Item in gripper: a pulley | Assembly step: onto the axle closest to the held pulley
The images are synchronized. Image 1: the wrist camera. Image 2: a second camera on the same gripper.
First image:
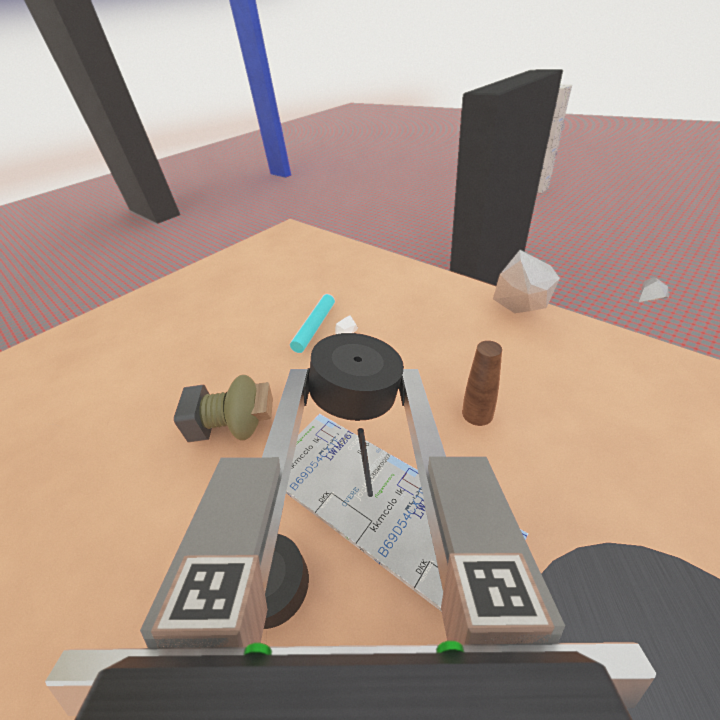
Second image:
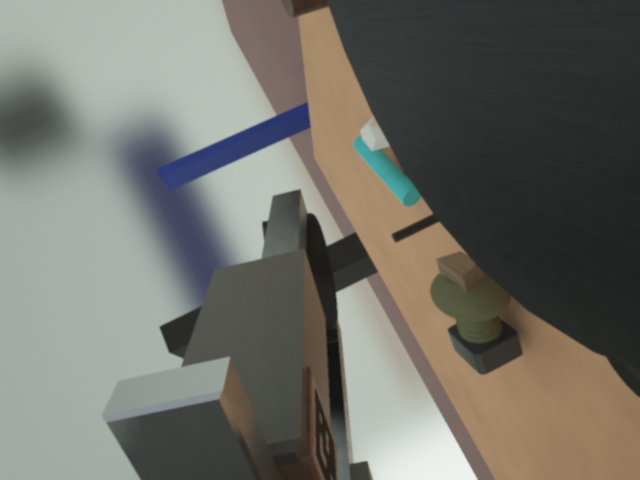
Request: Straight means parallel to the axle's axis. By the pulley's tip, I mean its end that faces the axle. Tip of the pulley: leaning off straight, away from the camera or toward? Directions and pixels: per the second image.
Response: Away
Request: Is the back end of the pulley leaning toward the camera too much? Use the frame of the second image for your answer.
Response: Yes
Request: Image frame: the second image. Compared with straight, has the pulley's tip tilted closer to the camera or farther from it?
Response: Farther from the camera.
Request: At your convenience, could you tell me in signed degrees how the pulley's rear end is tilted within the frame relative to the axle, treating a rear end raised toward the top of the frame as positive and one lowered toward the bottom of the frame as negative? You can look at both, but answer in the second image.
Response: +15°
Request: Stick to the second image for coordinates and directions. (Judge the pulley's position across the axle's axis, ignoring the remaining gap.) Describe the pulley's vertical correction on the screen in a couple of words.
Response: Move it down
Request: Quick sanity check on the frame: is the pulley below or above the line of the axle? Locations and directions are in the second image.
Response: Above
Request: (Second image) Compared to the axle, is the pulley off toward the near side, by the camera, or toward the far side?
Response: Toward the far side, 4.2 mm.
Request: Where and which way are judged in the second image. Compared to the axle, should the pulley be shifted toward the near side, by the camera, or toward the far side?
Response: Toward the near side, 4.2 mm.
